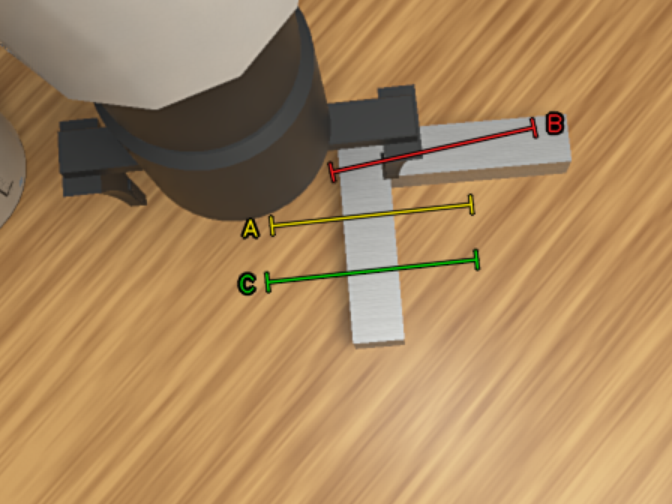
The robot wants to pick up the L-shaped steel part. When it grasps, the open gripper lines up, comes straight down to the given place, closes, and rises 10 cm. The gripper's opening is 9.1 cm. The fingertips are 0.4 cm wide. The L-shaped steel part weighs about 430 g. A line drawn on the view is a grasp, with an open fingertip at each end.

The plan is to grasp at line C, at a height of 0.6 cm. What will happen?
It's held firmly, and lifts cleanly.
